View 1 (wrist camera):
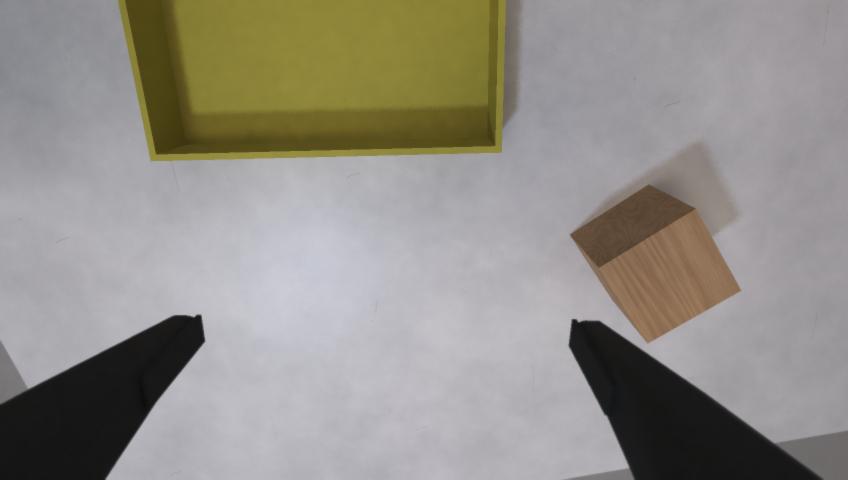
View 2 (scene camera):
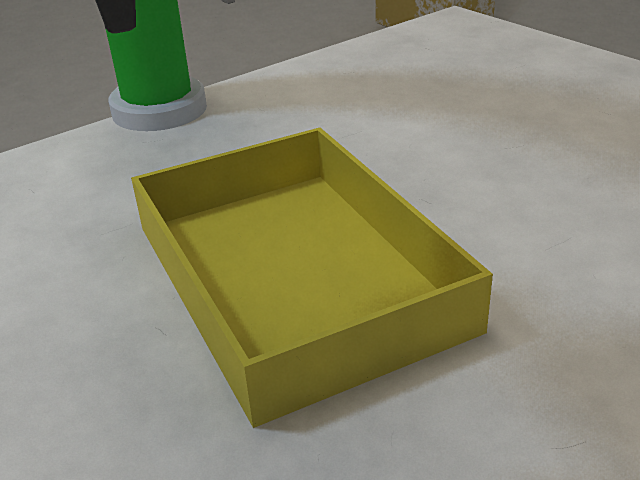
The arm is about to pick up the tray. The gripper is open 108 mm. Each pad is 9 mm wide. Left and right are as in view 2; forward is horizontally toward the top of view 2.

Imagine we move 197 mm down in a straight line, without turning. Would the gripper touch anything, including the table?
No.
